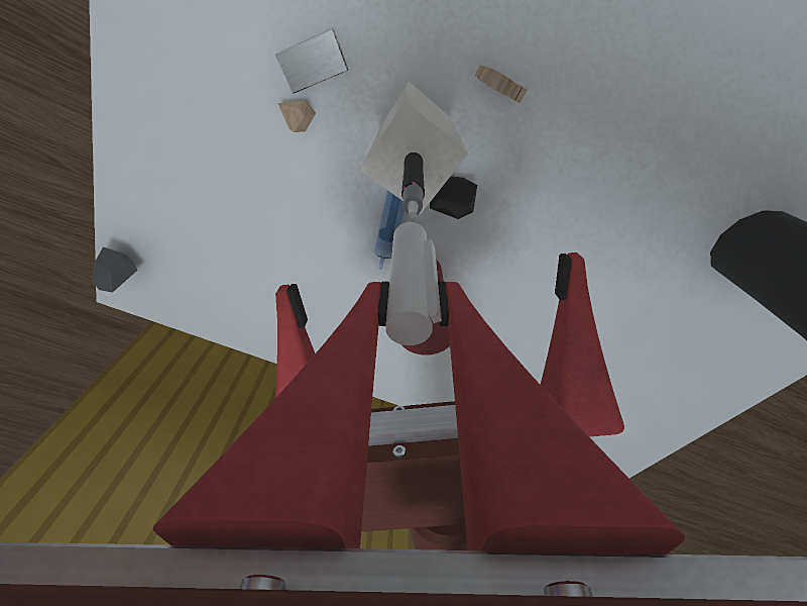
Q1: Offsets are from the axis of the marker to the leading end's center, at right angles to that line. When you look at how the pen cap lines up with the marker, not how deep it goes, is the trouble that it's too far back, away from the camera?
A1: Yes
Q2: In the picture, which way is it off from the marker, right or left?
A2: left
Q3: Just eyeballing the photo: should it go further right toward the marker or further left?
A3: It should go further right.
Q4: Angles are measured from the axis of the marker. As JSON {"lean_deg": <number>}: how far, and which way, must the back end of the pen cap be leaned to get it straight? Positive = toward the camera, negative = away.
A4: {"lean_deg": 3.6}
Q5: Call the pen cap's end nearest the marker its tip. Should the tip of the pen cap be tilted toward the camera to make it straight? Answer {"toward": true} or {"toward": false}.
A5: {"toward": false}
